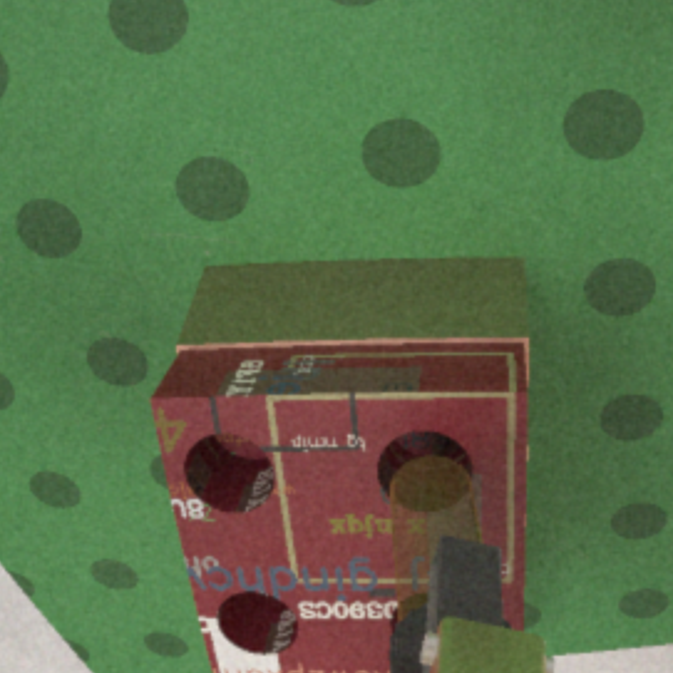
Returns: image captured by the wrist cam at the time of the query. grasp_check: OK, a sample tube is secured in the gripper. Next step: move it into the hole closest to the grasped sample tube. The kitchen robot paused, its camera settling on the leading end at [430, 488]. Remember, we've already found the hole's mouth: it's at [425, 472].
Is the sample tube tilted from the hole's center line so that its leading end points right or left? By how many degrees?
7° left
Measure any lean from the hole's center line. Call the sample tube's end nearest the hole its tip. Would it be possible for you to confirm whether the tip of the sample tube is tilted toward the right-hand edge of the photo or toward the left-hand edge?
It is tilted toward the left-hand edge.
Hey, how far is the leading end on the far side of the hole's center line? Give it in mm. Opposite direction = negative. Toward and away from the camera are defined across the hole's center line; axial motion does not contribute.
0
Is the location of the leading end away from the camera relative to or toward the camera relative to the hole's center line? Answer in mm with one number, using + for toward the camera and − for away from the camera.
0
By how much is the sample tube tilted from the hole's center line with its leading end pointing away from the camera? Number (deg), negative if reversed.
-1
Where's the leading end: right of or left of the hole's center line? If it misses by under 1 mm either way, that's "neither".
Right
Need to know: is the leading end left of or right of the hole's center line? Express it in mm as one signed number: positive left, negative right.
-2
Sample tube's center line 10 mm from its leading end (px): [433, 513]
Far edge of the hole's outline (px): [421, 511]
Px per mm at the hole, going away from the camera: 3.6
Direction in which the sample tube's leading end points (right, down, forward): [-0.12, -0.59, 0.80]
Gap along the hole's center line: 6 mm
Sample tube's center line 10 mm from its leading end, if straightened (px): [428, 512]
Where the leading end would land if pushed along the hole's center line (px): [431, 474]
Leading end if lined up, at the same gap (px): [423, 486]
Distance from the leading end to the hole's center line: 2 mm
